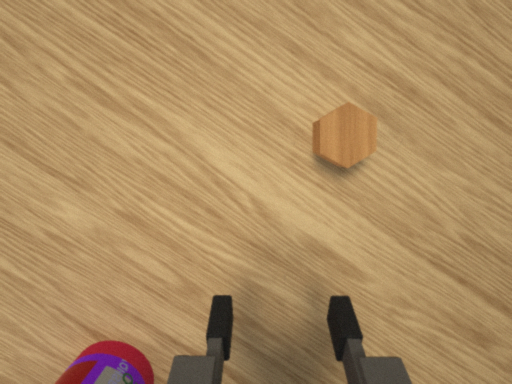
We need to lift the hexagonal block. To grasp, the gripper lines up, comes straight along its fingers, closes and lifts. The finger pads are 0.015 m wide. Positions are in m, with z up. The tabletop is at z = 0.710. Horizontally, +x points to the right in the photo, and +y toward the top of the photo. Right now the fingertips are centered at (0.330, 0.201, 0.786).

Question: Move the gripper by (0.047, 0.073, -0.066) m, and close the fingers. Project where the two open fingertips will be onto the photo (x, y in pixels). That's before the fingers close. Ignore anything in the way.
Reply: (308, 154) and (377, 154)

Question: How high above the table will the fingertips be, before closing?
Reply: 0.009 m

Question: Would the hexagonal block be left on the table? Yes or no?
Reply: No
